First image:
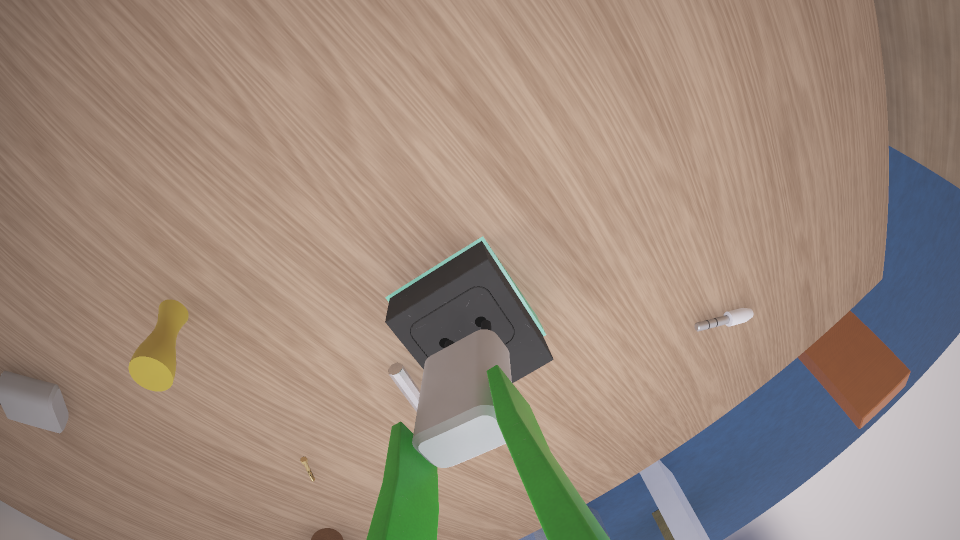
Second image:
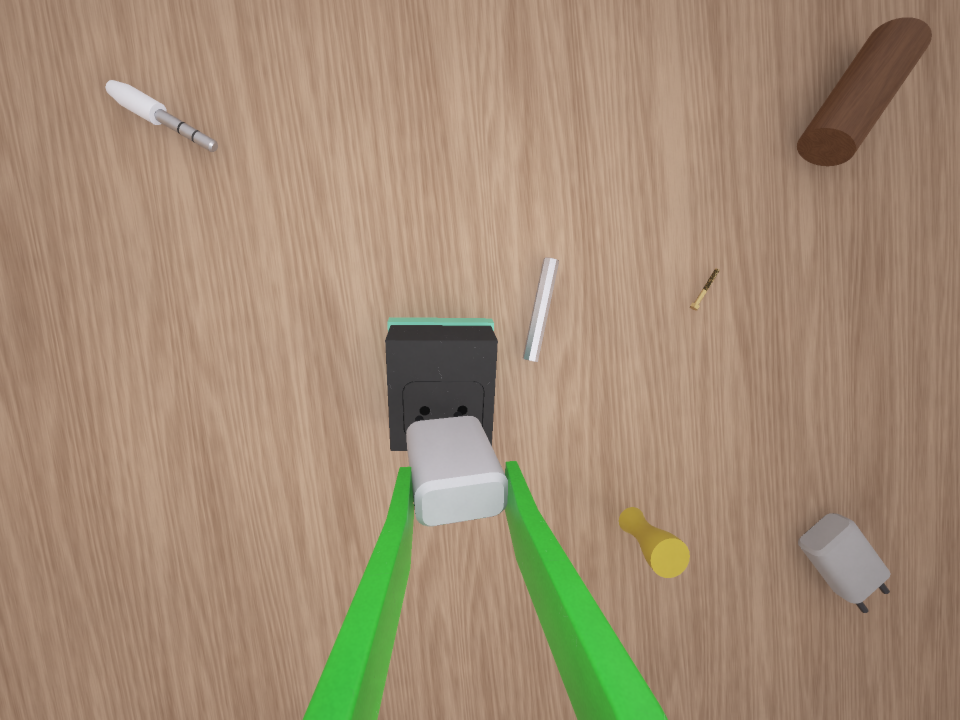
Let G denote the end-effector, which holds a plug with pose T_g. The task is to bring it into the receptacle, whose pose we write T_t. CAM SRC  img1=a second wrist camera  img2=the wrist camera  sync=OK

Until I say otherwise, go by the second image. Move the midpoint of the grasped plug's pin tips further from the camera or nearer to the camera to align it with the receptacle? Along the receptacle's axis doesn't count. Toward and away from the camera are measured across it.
Nearer

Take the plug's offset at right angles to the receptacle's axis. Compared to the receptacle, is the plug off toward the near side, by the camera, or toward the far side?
Toward the far side, 1 mm.

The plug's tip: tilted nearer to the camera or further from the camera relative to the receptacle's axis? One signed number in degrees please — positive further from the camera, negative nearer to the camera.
1

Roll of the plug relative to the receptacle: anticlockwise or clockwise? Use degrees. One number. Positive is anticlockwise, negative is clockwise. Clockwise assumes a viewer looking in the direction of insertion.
2

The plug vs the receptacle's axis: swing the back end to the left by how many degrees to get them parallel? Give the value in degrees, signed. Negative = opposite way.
7

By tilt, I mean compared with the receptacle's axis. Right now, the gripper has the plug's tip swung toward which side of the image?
Left
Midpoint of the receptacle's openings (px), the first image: (462, 332)
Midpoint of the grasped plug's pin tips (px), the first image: (467, 333)
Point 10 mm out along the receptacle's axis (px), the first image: (464, 343)
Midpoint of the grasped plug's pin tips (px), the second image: (438, 417)
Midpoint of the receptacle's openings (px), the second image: (443, 410)
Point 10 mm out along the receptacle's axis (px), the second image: (444, 420)
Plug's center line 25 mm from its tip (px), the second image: (446, 443)
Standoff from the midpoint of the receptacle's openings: 5 mm
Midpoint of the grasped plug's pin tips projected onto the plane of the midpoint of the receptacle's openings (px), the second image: (438, 412)
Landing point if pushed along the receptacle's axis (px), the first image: (466, 328)
